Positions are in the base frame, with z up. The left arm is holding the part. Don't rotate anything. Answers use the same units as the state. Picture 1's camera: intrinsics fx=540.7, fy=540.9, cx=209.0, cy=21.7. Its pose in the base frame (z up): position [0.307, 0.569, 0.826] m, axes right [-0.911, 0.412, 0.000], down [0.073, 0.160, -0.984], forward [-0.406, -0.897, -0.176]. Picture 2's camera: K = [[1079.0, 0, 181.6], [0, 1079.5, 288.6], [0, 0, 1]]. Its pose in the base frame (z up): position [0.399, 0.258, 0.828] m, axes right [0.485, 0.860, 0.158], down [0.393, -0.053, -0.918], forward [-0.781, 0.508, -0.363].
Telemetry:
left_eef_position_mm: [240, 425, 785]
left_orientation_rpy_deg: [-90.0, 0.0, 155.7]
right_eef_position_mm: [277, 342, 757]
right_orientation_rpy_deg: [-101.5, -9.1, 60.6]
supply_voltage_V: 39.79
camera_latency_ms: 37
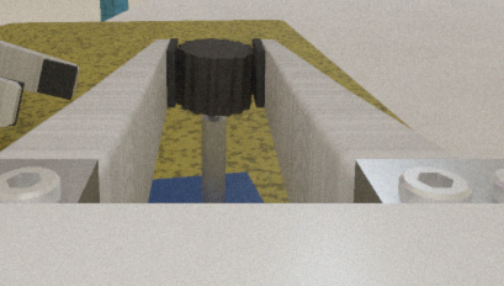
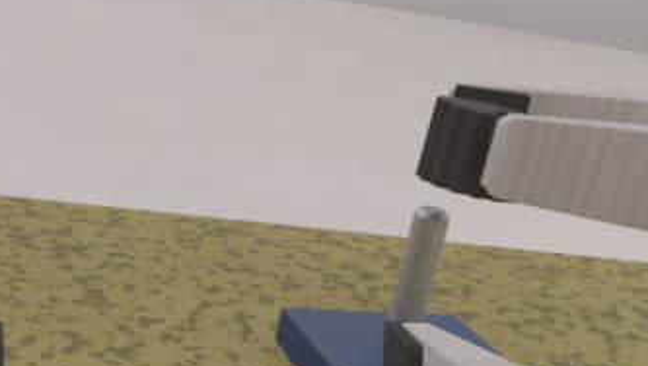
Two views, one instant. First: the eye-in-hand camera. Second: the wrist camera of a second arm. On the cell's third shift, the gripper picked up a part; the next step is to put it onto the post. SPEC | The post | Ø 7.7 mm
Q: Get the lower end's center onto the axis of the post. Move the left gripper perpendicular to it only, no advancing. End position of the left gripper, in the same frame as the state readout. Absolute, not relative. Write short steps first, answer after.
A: Now at [240, 425, 785]
Move by [-3, -6, 0]
x: 240 - 3 = 237
y: 425 - 6 = 419
z: 785 + 0 = 785
So: [237, 419, 785]
